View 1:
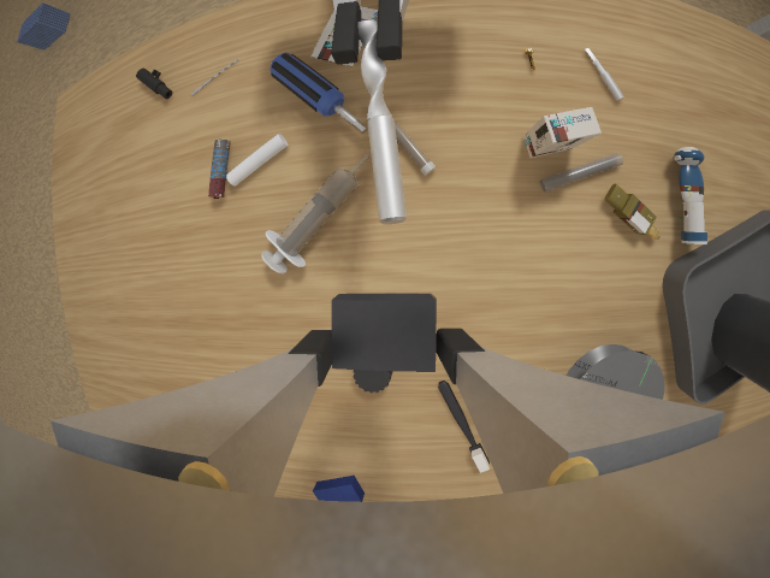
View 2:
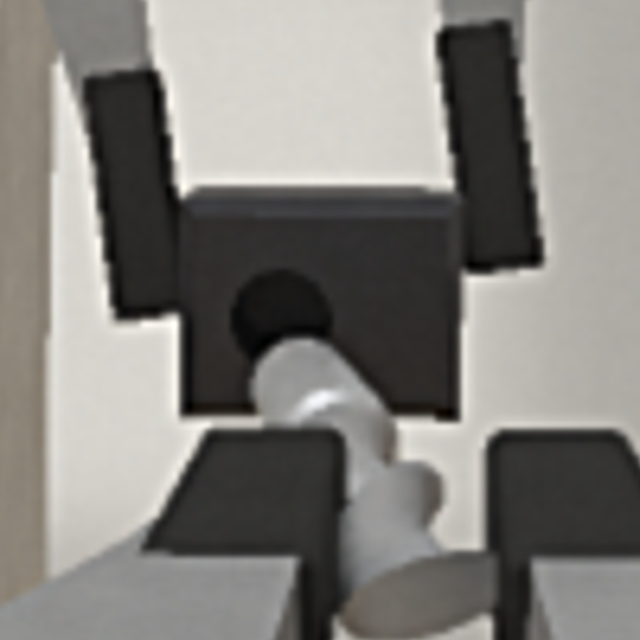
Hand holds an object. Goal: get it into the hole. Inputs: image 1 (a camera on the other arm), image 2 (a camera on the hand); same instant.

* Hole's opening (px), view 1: (401, 293)
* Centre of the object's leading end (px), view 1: (393, 222)
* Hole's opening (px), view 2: (280, 320)
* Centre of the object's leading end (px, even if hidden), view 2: (301, 387)
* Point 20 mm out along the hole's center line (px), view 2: (271, 345)
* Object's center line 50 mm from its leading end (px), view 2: (348, 466)
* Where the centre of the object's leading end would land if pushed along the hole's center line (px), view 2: (310, 350)
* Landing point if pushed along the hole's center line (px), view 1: (393, 293)
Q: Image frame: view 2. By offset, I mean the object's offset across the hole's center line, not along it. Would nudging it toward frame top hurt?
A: No
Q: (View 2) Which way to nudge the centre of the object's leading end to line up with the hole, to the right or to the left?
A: Left
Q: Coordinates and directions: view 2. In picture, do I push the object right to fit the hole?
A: No
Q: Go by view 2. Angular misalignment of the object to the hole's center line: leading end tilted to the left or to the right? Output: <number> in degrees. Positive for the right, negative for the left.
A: -7
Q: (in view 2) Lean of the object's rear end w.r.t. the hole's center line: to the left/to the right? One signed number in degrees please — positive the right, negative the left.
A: 7
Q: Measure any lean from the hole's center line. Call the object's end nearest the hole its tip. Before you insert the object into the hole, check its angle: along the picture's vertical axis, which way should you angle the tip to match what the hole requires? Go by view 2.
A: Up
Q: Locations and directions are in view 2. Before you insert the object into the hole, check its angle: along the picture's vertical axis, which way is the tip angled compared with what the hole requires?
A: Down
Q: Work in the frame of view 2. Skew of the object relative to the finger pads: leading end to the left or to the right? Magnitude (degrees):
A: Left, 8°
